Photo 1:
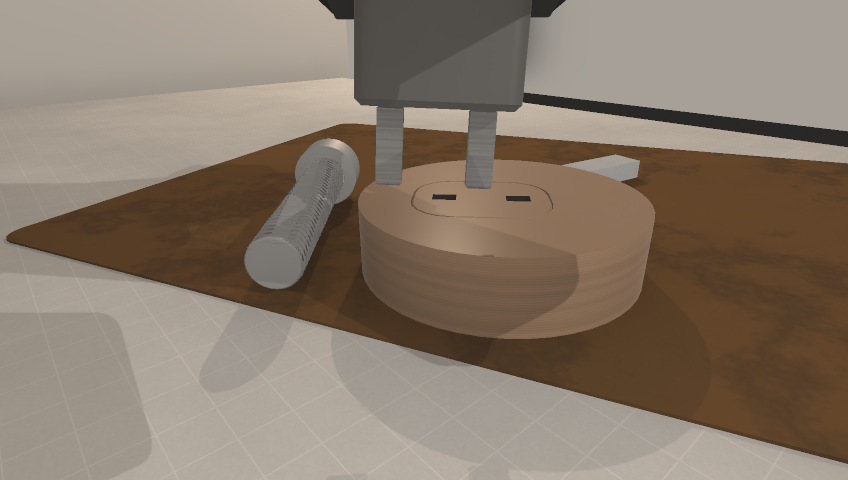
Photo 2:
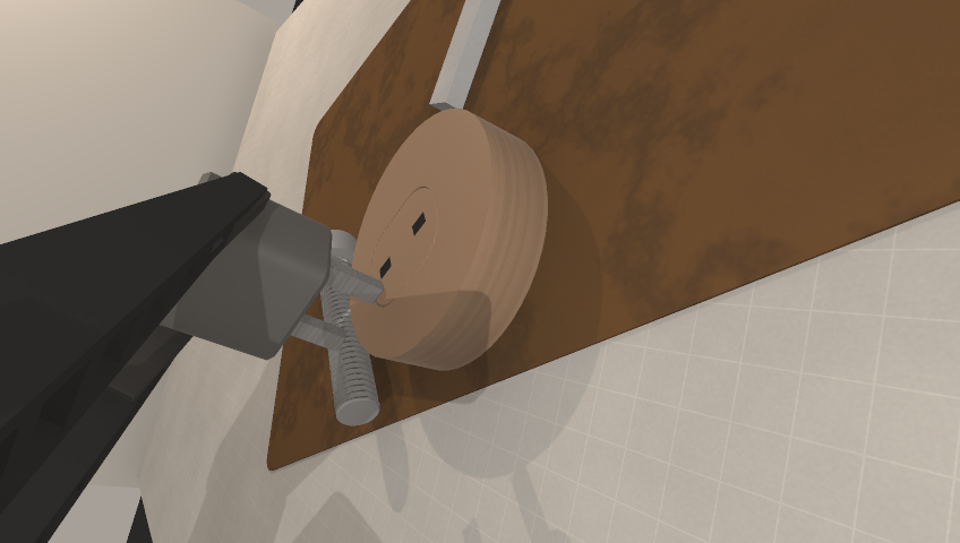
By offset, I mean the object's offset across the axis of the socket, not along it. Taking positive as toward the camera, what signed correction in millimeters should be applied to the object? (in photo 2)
-10 mm
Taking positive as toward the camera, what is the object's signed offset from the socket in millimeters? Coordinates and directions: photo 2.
+10 mm
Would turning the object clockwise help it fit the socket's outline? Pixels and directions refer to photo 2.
Yes.
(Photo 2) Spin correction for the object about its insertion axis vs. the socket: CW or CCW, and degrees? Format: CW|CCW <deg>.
CW 5
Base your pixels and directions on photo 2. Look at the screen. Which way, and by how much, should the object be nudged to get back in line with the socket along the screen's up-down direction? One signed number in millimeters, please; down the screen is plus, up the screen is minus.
-26 mm
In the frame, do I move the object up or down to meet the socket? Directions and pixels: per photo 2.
up
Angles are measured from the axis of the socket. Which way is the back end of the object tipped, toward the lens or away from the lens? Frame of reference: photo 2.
Away from the lens
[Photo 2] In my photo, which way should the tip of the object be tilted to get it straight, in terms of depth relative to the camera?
Away from the camera
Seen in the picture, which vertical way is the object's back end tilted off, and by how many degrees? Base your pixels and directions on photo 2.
Up, 7°
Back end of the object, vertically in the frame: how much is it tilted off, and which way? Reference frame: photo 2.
7°, up
